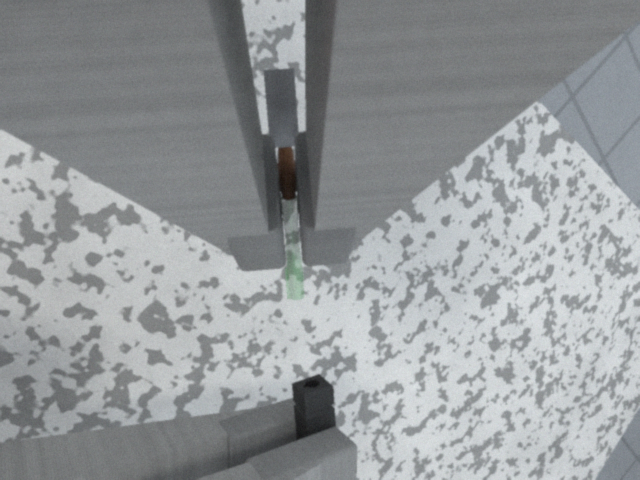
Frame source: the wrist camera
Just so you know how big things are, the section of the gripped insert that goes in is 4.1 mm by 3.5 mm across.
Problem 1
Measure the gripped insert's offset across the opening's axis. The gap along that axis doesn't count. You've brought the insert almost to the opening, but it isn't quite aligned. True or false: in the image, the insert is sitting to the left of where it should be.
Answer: True
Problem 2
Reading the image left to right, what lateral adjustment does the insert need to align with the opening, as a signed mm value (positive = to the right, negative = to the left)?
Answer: +2.2 mm
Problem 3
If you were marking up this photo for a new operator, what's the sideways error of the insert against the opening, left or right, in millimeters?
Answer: Left, 2.2 mm
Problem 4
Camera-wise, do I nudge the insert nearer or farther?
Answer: farther
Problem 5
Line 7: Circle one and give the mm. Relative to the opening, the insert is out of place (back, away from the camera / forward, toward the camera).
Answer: Forward, toward the camera, 7.6 mm
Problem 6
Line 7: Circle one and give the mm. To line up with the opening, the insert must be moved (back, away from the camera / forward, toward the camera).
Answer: Back, away from the camera, 7.6 mm
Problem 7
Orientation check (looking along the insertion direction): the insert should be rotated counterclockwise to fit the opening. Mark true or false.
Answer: True
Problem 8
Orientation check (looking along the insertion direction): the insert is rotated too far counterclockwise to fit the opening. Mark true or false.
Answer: False
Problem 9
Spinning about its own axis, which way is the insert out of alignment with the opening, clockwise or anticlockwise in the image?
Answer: It's out clockwise.
